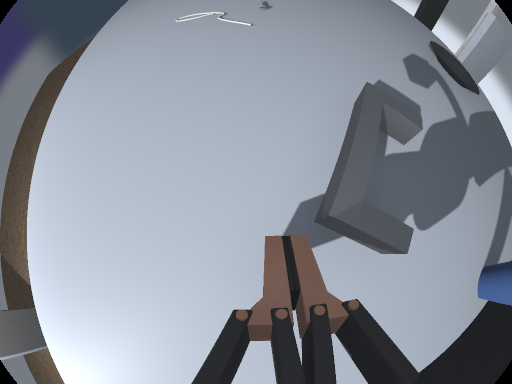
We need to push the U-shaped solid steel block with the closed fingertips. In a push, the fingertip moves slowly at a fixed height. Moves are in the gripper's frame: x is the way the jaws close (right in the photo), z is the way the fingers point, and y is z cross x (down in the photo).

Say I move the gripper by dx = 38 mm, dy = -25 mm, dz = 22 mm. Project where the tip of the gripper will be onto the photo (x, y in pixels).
[336, 195]

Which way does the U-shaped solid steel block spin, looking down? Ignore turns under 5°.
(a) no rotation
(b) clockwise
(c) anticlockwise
a

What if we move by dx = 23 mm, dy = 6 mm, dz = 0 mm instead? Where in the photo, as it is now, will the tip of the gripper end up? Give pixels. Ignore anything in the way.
[318, 252]
